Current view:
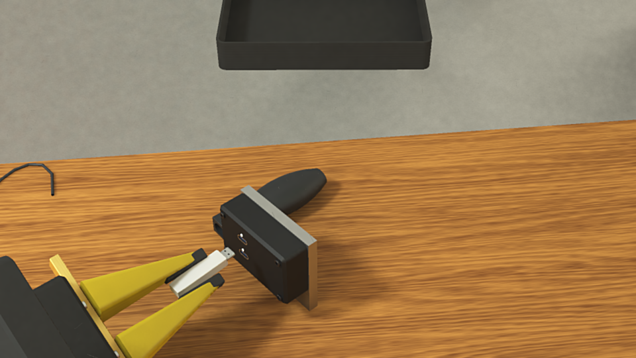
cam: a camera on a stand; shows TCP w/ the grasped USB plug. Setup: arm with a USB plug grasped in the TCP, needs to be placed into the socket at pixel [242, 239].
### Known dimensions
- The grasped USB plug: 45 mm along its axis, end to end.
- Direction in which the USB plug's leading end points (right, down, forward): [0.74, -0.52, 0.43]
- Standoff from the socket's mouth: 14.5 mm
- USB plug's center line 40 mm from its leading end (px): (180,287)
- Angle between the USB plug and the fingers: 6°
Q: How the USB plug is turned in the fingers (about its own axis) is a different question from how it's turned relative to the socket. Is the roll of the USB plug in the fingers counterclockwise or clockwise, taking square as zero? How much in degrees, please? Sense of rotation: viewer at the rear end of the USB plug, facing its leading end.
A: Can't tell exactly from this view: probably between 22° counterclockwise and 58° counterclockwise. I'd look again from closer, or from another side.
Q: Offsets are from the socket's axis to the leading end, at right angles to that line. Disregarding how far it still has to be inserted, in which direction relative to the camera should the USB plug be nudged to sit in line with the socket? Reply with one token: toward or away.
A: away
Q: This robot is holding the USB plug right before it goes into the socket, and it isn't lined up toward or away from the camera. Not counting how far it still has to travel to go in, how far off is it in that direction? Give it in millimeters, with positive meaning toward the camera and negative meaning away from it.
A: +9.7 mm
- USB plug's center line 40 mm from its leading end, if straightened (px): (178,282)
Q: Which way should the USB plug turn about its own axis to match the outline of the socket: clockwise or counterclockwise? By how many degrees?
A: Can't tell exactly from this view: somewhere between 23° clockwise and 13° counterclockwise. A closer look or another angle would help.
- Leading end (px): (231,250)
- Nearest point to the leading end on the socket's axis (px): (224,250)
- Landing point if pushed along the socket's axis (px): (249,240)
